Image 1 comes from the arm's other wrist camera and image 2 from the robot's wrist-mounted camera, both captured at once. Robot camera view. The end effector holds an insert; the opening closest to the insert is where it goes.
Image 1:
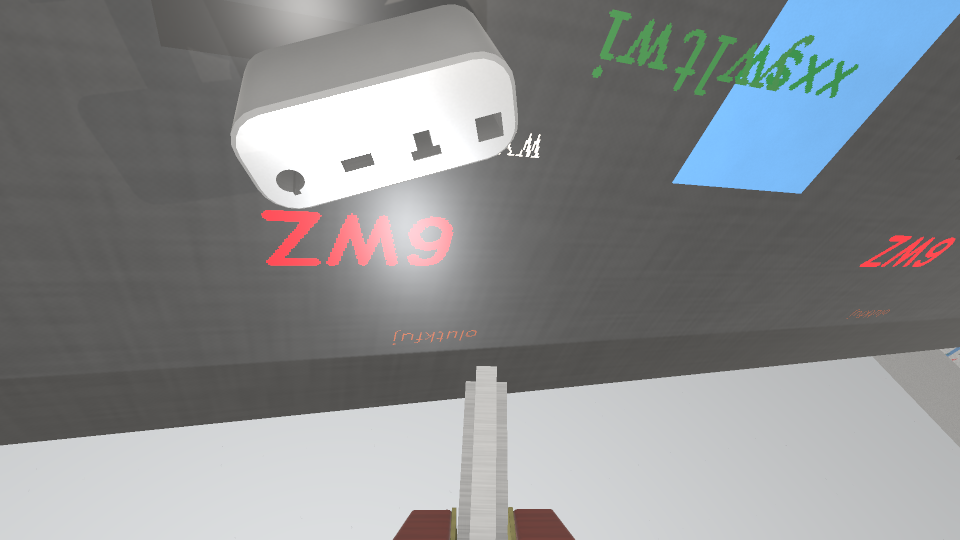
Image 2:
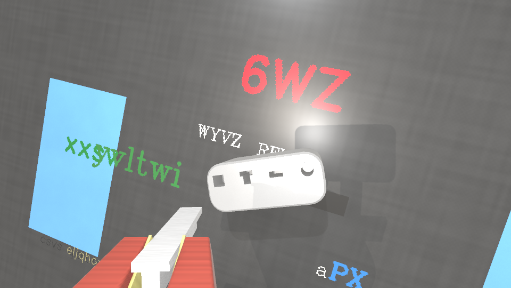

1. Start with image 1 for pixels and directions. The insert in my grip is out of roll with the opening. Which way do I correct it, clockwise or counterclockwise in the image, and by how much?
Counterclockwise, by 8°.
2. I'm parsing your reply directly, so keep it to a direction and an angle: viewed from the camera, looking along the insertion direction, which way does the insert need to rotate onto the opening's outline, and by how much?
counterclockwise 8°
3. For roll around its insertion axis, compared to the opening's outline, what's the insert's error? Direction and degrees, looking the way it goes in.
Clockwise 8°
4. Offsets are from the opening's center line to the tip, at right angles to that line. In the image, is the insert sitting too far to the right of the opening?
No
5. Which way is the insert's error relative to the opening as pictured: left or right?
Left
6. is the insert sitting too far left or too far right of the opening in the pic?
too far left
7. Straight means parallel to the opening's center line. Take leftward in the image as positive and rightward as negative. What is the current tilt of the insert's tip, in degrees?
-16°
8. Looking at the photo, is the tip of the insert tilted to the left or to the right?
To the right.
